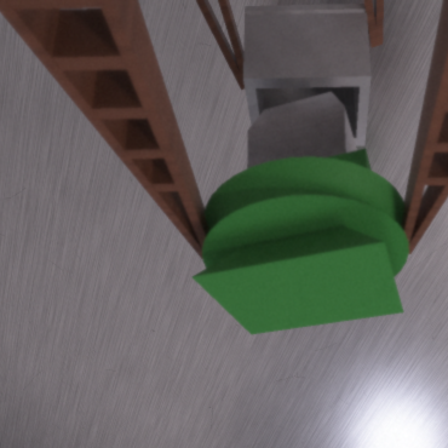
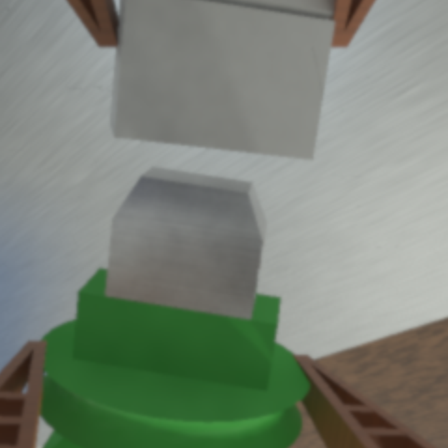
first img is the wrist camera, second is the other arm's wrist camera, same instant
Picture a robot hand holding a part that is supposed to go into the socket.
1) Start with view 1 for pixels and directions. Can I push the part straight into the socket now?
No. Tilt the part's rear end 2.4° to the near side, pivoting on its leading end. Roll it 15.5° clockwise, as seen from its rear end. Shift the part 1.6 mm right and 5.2 mm to the far side. Then slide it straight in.

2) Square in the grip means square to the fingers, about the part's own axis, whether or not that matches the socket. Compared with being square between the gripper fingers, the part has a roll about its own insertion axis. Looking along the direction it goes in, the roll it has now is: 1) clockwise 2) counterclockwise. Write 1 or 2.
2

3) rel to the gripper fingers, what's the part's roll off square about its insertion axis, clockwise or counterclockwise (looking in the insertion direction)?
counterclockwise
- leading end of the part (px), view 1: x=303, y=116
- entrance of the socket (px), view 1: x=308, y=114
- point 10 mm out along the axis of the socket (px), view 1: x=309, y=142
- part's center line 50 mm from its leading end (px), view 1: x=306, y=278
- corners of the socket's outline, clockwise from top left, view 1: x=255, y=88, x=359, y=86, x=356, y=138, x=263, y=140
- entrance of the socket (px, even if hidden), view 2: x=206, y=141
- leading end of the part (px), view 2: x=198, y=179
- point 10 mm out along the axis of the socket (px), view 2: x=200, y=194
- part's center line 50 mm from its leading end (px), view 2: x=168, y=423
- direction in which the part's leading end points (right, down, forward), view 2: [0.14, -0.93, -0.33]
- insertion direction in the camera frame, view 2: [0.13, -0.95, -0.29]
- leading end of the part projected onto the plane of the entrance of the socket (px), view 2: x=202, y=143
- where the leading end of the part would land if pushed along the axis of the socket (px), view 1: x=302, y=98

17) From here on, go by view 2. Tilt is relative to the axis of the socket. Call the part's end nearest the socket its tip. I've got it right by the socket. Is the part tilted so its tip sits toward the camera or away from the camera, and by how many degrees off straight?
Tip toward the camera, 2.4°
